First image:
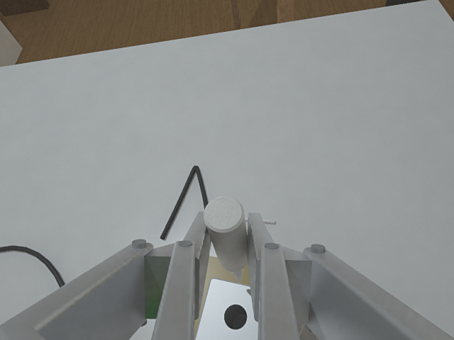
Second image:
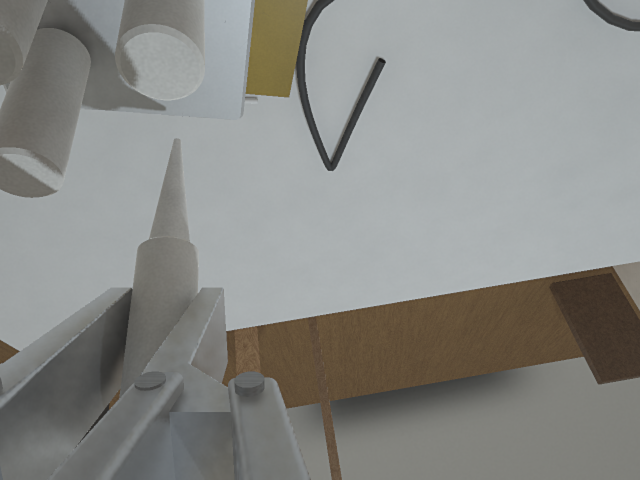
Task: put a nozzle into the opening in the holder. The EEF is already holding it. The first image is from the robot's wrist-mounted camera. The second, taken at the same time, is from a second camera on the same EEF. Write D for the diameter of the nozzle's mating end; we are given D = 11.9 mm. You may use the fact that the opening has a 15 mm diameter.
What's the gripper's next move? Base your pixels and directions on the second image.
Tilt the nozzle's rear end 4° towards the camera, pivoting on its tip. Shift the nozzle 2 mm left and 20 mm towards the camera. Then guide it straight in.
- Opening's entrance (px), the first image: [235, 316]
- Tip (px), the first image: [239, 280]
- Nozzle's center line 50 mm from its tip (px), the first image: [232, 251]
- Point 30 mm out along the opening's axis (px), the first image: [228, 308]
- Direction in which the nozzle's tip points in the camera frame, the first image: [0.10, 0.58, 0.81]
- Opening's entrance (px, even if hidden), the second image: [175, 64]
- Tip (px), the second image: [177, 140]
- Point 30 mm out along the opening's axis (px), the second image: [171, 128]
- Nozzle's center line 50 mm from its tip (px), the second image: [167, 274]
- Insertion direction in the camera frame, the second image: [-0.15, -0.81, 0.57]
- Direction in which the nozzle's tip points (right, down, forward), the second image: [-0.11, -0.85, 0.52]
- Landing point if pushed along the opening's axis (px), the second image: [178, 115]
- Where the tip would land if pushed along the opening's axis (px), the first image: [241, 285]
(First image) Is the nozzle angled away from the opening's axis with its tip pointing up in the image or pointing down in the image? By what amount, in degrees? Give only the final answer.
Down, 3°
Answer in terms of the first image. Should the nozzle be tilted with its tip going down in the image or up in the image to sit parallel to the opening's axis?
Up
